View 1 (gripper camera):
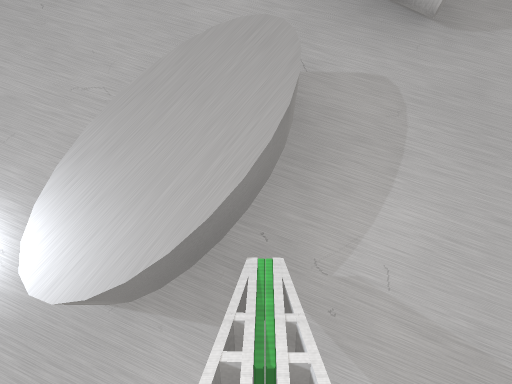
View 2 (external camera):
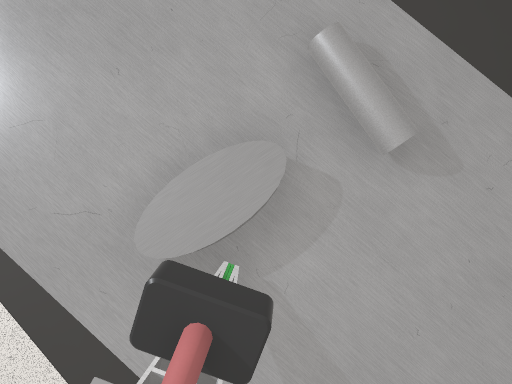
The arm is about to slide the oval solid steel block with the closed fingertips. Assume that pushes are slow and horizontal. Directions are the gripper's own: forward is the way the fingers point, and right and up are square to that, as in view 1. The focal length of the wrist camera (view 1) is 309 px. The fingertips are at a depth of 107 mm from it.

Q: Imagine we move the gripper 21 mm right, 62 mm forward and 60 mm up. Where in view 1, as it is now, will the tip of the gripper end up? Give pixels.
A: [314, 71]

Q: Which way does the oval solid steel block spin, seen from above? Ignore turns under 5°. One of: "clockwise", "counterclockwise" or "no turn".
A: no turn
